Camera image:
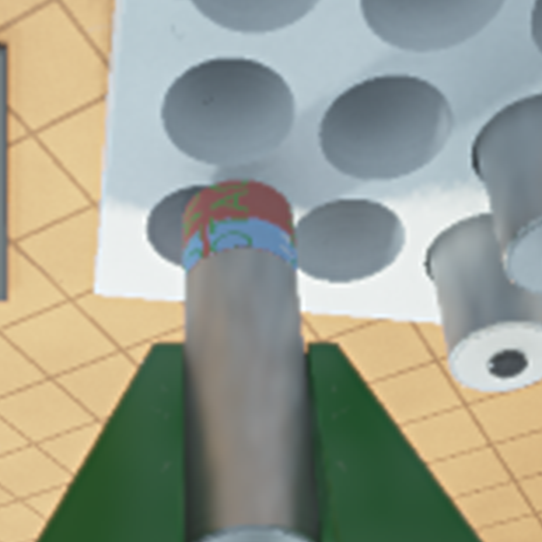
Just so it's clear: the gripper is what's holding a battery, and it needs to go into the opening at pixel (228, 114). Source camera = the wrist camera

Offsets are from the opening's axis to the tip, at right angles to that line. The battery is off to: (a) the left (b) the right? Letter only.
b
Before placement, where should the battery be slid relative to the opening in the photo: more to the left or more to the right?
It should be slid more to the left.
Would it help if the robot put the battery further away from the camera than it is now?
No
